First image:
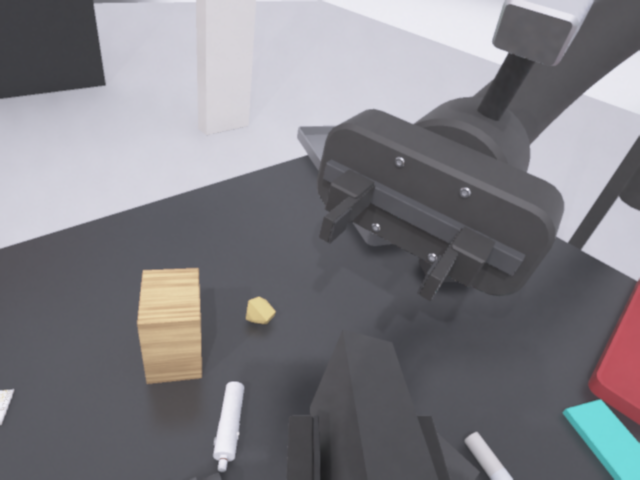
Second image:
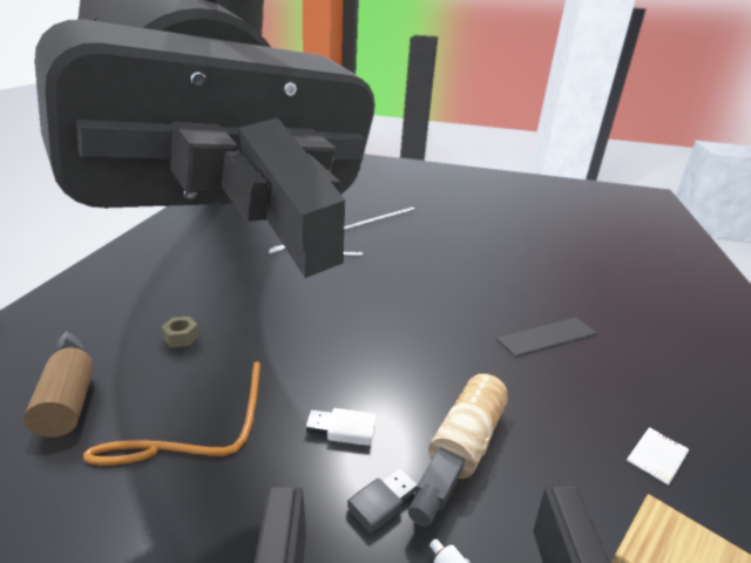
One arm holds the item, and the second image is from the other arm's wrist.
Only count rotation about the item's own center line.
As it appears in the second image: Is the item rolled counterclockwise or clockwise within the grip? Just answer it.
Counterclockwise
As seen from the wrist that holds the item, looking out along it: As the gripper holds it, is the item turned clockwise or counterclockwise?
Clockwise
